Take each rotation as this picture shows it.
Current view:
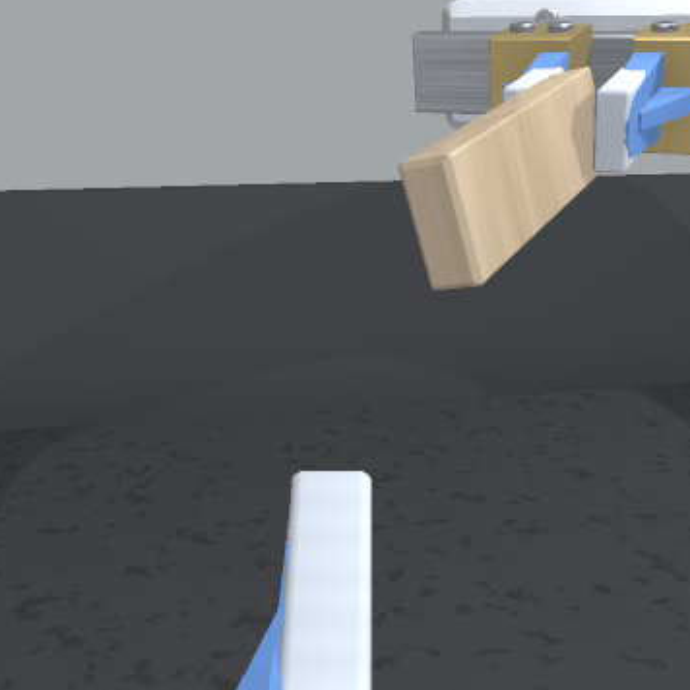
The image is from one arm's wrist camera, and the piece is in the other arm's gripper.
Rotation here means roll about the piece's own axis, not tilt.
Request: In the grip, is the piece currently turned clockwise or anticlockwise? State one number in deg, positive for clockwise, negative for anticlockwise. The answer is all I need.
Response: -14
